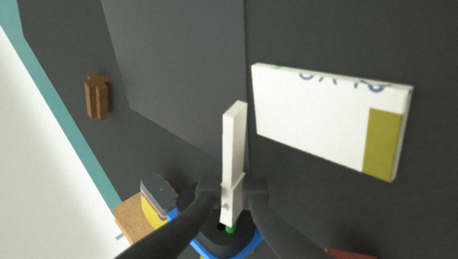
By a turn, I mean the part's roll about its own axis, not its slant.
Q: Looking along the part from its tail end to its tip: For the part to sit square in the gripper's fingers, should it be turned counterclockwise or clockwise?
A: counterclockwise
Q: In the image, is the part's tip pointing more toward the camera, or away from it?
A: away
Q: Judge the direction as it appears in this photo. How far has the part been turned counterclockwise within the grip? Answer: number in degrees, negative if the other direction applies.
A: -26
